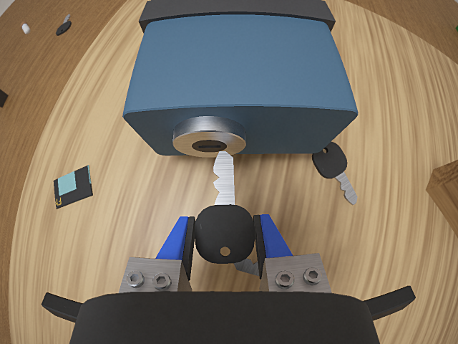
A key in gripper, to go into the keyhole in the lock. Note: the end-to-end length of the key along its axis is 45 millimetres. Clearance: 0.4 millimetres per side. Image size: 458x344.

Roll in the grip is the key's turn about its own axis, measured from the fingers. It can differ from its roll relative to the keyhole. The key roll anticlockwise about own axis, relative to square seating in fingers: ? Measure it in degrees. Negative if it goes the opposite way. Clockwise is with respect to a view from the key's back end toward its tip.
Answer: 0
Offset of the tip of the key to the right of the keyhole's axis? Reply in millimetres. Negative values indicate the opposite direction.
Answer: +6
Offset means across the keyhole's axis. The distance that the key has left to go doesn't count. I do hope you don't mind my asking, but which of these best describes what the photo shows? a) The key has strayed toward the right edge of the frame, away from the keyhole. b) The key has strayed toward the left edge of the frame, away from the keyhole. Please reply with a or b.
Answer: a
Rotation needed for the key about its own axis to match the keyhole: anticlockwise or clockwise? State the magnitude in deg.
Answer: 0 deg
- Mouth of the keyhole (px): (209, 146)
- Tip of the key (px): (222, 152)
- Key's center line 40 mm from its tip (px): (225, 249)
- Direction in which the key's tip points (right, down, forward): [-0.03, -0.97, 0.24]
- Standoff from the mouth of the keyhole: 2 mm
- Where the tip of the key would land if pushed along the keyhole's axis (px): (222, 147)
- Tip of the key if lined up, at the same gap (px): (209, 151)
